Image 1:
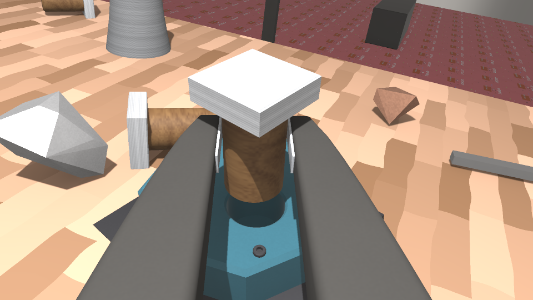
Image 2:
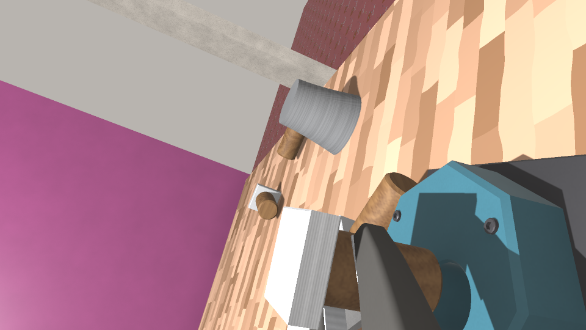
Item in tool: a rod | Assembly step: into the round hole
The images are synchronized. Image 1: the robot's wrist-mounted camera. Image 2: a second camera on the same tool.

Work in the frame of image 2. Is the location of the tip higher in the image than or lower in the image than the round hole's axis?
Higher
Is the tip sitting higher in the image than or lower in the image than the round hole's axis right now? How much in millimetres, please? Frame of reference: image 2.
Higher, 2.9 mm
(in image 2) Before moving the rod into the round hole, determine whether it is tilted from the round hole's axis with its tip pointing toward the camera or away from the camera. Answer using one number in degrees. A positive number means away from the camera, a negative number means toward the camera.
0
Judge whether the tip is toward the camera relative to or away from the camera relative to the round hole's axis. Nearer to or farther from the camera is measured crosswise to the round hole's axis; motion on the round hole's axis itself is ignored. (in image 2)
Away
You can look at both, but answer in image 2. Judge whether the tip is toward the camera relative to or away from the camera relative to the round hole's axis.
Away
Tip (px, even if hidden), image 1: (253, 184)
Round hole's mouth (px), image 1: (255, 203)
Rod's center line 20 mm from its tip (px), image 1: (254, 141)
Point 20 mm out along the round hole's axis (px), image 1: (256, 161)
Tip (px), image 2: (424, 284)
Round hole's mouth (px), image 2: (444, 298)
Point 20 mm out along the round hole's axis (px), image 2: (384, 287)
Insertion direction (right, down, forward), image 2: [0.94, 0.23, 0.23]
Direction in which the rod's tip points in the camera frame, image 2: [0.94, 0.23, 0.23]
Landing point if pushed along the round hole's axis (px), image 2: (439, 287)
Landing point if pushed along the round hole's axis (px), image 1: (253, 195)
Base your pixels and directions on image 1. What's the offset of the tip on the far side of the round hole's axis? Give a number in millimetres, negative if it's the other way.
4.2
